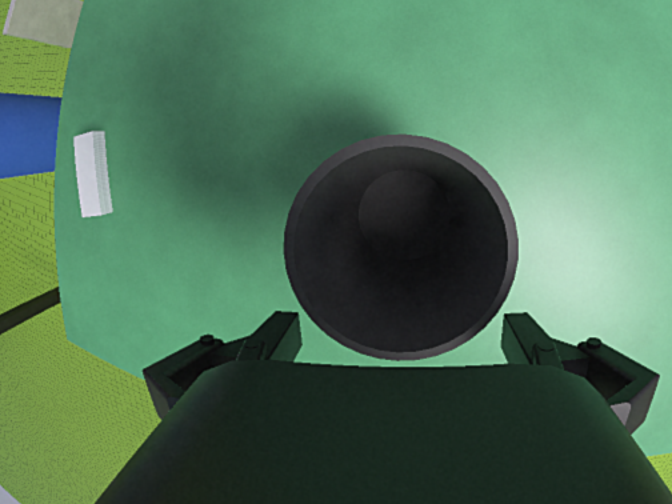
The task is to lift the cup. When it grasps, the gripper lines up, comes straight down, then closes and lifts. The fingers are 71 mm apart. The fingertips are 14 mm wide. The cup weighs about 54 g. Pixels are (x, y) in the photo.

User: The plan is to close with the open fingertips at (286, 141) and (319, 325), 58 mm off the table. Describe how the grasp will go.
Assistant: A finger catches its edge, and pushes it aside.
